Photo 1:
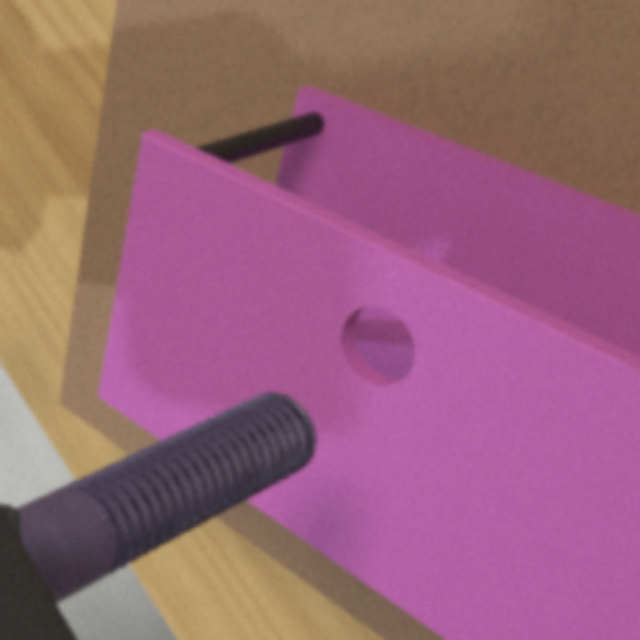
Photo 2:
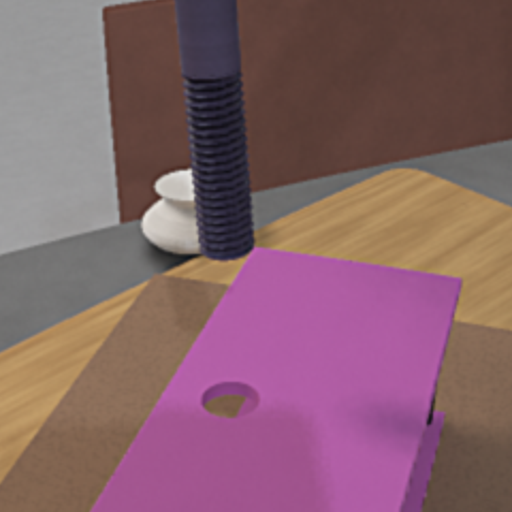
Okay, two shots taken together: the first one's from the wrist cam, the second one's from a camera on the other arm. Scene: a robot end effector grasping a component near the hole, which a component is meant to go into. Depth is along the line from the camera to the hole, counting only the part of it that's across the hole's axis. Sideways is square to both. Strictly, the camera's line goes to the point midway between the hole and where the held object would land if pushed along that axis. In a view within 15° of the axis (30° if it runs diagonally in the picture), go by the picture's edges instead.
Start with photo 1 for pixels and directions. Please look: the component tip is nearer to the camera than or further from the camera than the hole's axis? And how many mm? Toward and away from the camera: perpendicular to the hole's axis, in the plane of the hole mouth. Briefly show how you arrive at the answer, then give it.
Photo 1: tip at (281, 431), hole at (377, 346)
Photo 2: tip at (227, 248), hole at (230, 399)
Let g be the gap along the axis, d the offset away from photo 1's camera, and s the offset downward in photo 1
s ≈ 4.4 mm
In photo 1 it looks 16.3 mm out along the axis: 0.61 g + 0.79 d - 0.02 s = 16.3
In photo 2 it looks 31.7 mm out along the axis: 0.79 g - 0.5 d + 0.35 s = 31.7
Solving: g = 34.5 mm, d = -5.9 mm
So: nearer, 5.9 mm
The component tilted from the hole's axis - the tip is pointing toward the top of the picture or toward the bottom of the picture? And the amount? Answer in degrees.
down, 1°
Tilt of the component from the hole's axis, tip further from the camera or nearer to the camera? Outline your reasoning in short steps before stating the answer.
If it were straight, the component would be seen about 44° from end-on
It's seen about 40° from end-on
Its back end leans 44 - 40 = 4° nearer to the camera, so its tip points further from the camera
So: further
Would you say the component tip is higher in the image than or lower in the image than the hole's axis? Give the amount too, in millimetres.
lower, 4.4 mm
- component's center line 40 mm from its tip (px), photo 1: (76, 535)
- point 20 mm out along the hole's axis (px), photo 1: (300, 386)
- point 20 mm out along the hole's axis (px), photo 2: (228, 324)
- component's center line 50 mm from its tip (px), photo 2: (207, 17)
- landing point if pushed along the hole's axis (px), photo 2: (231, 379)
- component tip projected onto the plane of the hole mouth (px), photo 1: (419, 355)
